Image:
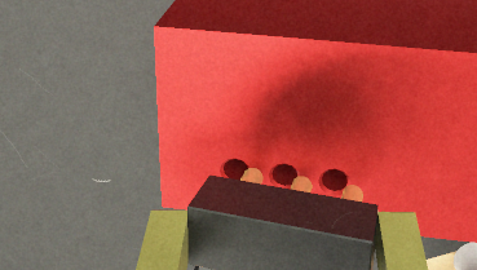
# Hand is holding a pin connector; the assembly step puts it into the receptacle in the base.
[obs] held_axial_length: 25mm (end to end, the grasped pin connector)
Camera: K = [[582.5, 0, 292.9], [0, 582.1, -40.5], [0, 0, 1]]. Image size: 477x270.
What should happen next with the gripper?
Tilt the pin connector's tail end 8° right and 8° to the far side, pivoting on its leading end. Move the pin connector 4.5 mm left. Then slide it straight in.
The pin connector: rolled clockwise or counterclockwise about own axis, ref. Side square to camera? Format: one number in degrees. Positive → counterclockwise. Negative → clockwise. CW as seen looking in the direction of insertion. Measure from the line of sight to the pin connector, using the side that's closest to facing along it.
17
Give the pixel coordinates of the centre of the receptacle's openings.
(284, 176)
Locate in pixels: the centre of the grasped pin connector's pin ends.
(302, 185)
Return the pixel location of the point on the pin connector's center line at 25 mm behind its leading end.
(275, 254)
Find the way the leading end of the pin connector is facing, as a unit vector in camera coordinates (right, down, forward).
[0.23, -0.16, 0.96]
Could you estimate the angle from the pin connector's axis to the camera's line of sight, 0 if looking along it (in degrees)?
33°
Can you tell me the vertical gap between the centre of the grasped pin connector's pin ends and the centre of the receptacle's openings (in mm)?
2.0 mm
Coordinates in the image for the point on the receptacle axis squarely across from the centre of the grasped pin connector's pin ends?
(283, 182)
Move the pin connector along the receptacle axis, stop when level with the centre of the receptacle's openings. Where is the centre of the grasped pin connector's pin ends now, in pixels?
(303, 179)
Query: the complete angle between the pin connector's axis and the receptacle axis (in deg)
11°
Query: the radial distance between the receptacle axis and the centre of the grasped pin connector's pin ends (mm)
4.5 mm
